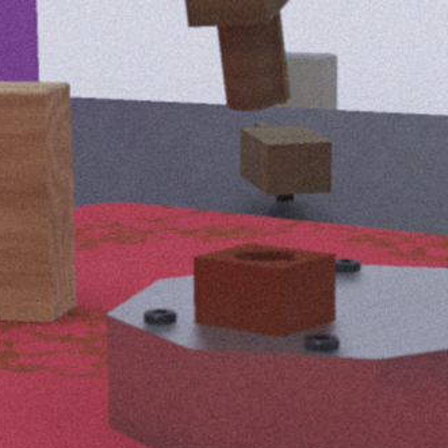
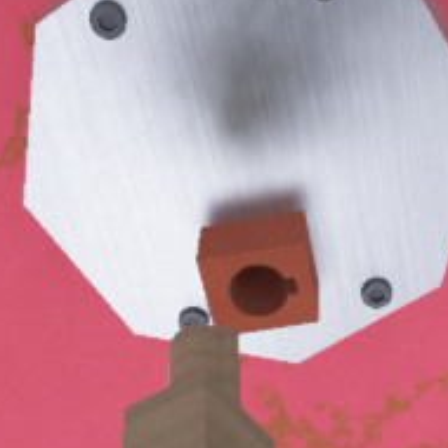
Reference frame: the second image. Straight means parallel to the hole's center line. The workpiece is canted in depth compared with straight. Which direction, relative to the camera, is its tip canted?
Toward the camera
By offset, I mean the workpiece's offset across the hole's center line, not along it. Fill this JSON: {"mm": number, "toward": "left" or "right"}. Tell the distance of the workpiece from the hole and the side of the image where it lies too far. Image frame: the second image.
{"mm": 8.2, "toward": "left"}
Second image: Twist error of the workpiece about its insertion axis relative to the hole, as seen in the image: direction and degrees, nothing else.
counterclockwise 21°
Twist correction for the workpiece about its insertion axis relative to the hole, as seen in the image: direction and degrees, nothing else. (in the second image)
clockwise 21°
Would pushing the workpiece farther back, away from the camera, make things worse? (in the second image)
No
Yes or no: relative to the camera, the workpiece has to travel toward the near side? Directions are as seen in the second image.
No
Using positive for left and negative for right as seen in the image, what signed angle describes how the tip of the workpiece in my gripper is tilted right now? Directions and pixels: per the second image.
5°
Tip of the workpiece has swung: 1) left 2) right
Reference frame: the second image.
1
